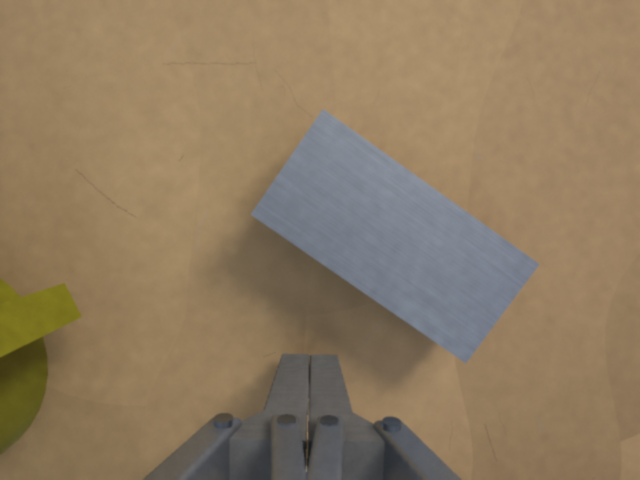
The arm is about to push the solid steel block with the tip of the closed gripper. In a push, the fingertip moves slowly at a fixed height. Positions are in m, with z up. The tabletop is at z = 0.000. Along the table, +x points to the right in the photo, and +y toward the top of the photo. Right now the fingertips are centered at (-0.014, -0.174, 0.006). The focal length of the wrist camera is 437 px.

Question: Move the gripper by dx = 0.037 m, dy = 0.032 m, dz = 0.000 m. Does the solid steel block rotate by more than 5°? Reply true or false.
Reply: true
